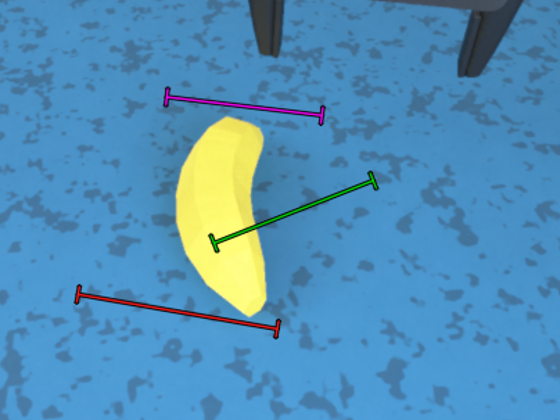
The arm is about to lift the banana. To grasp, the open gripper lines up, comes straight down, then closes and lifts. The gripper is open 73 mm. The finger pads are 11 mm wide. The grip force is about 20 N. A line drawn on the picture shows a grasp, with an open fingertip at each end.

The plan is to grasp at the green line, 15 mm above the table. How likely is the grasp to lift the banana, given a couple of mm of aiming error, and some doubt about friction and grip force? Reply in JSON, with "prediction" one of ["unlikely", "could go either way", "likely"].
{"prediction": "unlikely"}
